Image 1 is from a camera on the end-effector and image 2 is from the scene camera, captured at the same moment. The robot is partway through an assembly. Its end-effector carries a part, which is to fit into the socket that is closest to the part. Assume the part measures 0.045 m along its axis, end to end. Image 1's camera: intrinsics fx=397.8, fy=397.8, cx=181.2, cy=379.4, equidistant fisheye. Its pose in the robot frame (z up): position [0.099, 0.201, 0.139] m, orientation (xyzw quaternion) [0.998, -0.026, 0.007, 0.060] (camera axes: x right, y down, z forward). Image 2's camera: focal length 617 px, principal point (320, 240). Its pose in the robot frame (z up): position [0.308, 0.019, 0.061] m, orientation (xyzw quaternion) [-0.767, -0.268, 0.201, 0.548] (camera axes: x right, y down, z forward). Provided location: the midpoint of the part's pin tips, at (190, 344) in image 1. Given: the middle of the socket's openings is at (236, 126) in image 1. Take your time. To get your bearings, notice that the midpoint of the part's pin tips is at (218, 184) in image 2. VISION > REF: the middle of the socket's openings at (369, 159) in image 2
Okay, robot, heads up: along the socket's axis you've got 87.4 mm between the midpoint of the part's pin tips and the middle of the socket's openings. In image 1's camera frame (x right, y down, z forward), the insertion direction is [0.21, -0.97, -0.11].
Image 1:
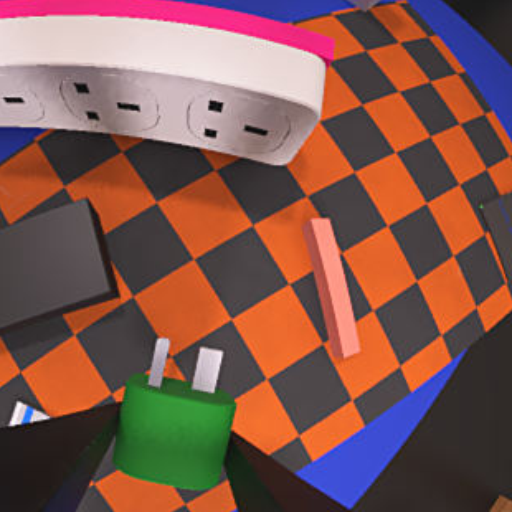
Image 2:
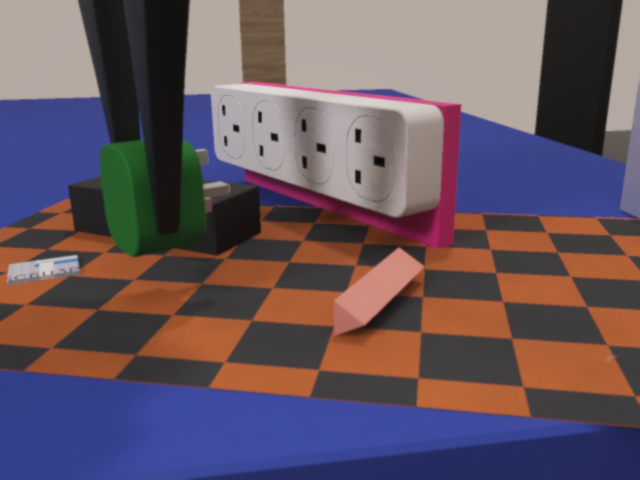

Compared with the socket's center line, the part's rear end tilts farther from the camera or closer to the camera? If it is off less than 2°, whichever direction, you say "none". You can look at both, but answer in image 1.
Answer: none
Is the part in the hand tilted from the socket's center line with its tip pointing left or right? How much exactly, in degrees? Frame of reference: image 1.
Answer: 0.0°
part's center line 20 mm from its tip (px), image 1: (179, 398)
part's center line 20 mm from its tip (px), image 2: (175, 191)
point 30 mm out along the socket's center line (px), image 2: (323, 166)
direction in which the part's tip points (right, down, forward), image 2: [0.81, -0.20, 0.55]
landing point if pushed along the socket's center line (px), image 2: (369, 159)
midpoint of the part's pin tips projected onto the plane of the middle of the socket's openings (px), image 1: (237, 126)
